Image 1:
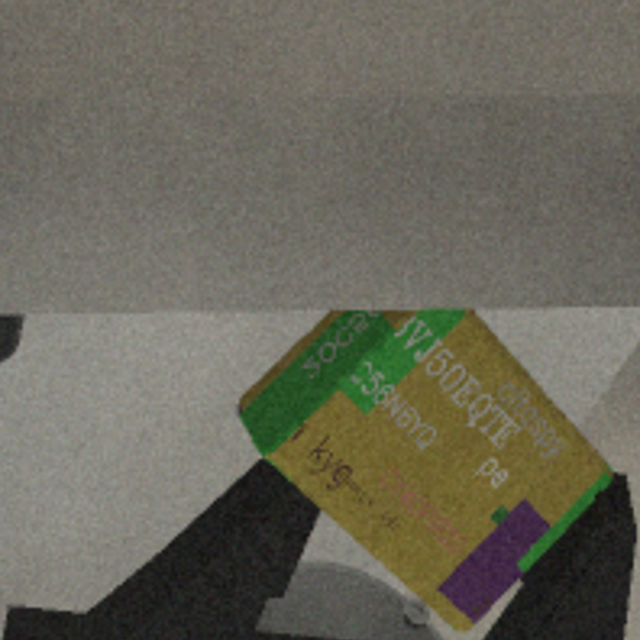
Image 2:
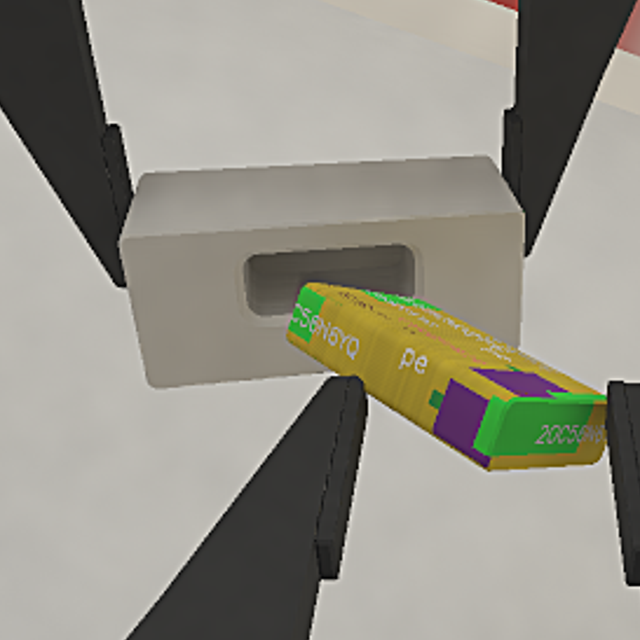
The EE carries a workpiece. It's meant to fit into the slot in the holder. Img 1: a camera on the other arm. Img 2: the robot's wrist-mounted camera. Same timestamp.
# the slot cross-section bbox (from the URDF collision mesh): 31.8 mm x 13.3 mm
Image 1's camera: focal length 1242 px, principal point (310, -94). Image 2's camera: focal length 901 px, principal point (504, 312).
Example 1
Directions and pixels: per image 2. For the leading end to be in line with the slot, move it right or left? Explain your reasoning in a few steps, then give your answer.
Leading end at (359, 319), slot at (331, 284)
Gap along the axis ≈ 17.9 mm
Pushed straight in, it lands at (351, 272)
Its miss has a component of 21.3 px right
Scale that way ≈ 5.38 px/mm
Offset = 21.3 / 5.38 = 4.0 mm
Answer: left

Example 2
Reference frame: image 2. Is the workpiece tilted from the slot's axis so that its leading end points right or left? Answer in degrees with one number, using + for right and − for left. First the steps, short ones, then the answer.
Leading end at (359, 319)
30 mm back along its center line: (482, 390)
If it were straight, that would be at (376, 424)
The difference has a component of 111.7 px right
At about 6.78 px/mm, that's 111.7 / 6.78 = 16.5 mm
Its rear end leans asin(16.5 / 30) = 33° that way, so its leading end points left
Answer: -33

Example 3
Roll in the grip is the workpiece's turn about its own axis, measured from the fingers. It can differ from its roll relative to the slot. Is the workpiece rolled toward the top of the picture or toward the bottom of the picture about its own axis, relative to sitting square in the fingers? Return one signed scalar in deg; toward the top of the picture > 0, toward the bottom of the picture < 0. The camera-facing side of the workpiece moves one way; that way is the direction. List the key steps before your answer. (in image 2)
Across its leading end, its midline runs from (350, 346) to (368, 293)
Square in the fingers, that would run from (360, 344) to (358, 294)
So it's rolled about 27° toward the top of the picture
Answer: 27

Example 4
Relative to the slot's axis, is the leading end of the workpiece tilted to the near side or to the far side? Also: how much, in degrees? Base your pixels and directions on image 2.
1° to the near side

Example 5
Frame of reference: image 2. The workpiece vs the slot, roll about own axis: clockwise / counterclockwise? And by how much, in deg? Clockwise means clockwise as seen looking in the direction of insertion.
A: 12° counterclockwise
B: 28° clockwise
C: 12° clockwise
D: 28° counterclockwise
B

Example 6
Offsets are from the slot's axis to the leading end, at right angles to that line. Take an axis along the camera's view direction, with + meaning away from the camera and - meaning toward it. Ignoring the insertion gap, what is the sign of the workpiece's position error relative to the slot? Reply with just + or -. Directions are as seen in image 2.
-

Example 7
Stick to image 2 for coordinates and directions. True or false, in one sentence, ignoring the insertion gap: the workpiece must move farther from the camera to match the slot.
True, it must move farther from the camera.
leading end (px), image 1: (336, 342)
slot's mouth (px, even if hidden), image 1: (302, 222)
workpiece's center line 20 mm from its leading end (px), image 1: (423, 430)
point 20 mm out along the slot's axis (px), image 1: (304, 338)
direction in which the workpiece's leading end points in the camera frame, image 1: [-0.56, -0.71, -0.43]
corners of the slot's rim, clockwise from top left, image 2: (240, 259), (415, 246), (416, 307), (248, 321)
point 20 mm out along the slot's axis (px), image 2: (338, 339)
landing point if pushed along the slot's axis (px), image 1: (337, 236)

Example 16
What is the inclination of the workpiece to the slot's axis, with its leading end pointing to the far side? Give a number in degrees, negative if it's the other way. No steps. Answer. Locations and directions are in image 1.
1
